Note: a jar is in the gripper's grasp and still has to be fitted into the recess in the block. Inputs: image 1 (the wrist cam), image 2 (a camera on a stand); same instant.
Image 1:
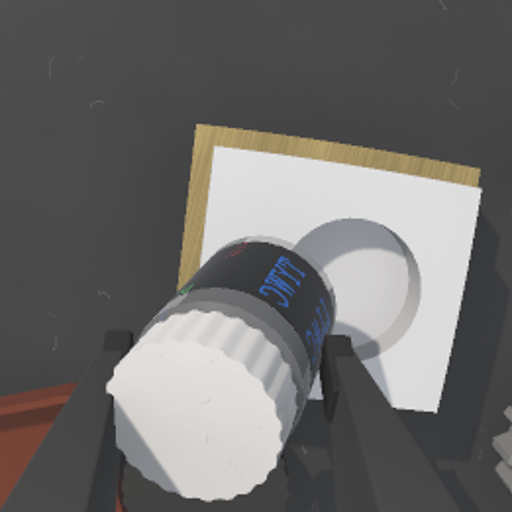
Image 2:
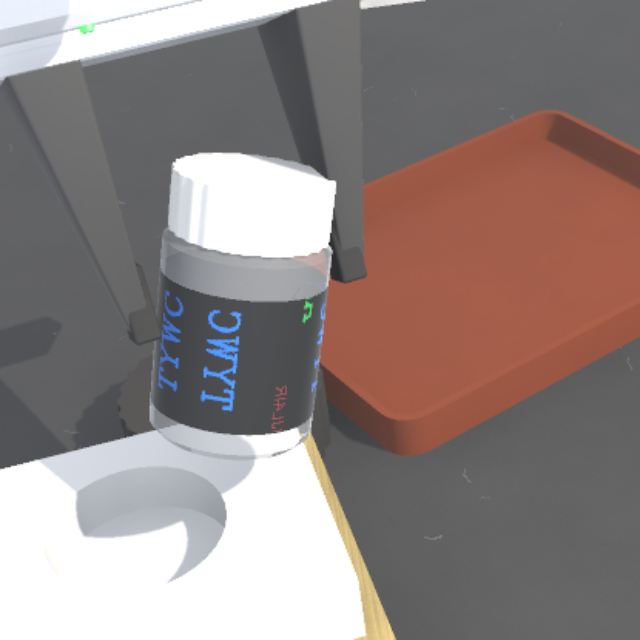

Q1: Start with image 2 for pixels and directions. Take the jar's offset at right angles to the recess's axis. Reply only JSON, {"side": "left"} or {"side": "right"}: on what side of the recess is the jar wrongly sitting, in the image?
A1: {"side": "right"}

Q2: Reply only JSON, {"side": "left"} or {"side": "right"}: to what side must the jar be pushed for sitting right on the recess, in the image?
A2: {"side": "left"}

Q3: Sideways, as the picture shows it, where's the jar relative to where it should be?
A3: Too far right

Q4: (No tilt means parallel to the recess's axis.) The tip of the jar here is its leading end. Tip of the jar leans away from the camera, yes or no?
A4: No

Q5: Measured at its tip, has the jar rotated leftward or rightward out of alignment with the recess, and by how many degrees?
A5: Leftward, 16°

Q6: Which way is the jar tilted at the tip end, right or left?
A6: Left

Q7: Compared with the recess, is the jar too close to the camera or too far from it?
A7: Too far

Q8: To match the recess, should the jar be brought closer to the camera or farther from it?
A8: Closer
